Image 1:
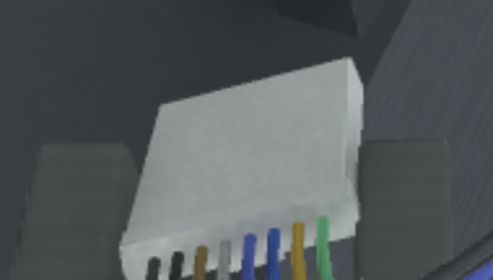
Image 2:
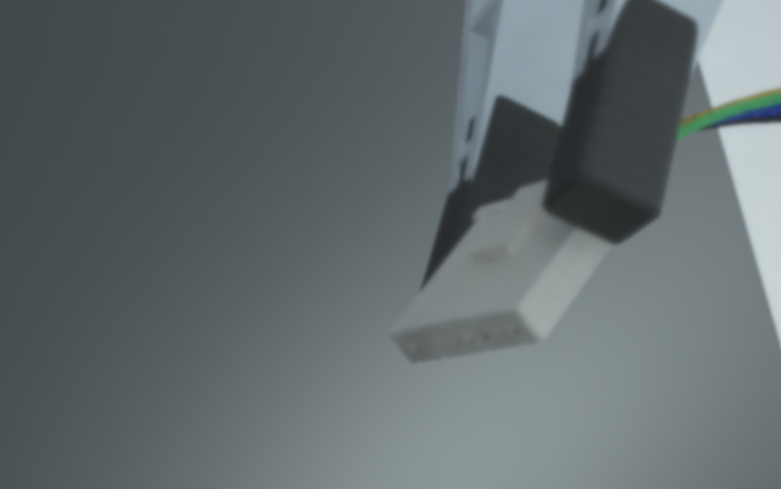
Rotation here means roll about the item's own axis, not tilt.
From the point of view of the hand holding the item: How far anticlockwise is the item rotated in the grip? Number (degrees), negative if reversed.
16

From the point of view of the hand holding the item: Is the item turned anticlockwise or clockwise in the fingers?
anticlockwise

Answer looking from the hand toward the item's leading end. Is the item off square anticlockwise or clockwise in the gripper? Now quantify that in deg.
anticlockwise, 16 degrees

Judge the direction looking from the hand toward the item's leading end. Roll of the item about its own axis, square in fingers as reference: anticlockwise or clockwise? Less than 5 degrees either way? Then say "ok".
anticlockwise
